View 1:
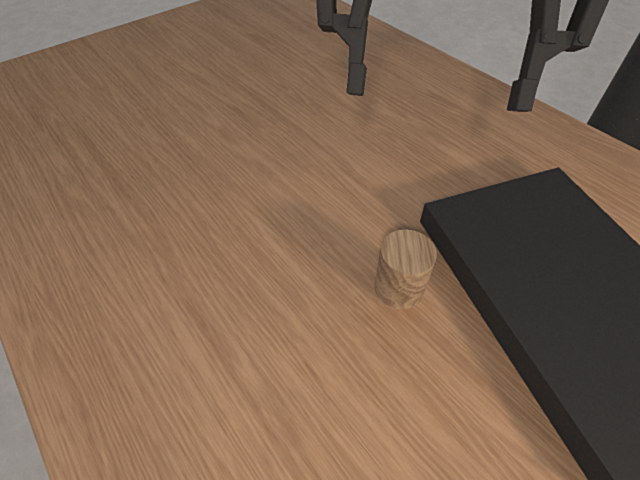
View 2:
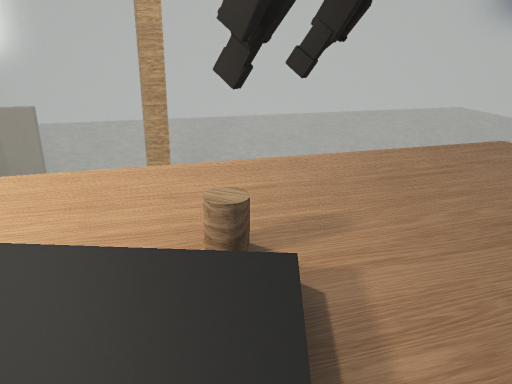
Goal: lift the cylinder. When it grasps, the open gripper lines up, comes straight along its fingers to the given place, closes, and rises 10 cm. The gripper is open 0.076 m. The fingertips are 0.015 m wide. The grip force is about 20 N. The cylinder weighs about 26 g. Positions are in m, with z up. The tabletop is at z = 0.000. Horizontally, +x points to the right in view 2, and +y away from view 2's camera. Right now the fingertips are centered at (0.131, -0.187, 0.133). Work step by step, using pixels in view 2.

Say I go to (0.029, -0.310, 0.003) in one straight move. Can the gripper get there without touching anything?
Path of the gripper's tip: (265, 74) to (46, 381)
Height above the table: 0.133 m to 0.003 m
After 0.170 m, a finger hits the box at (169, 282).
Answer: No
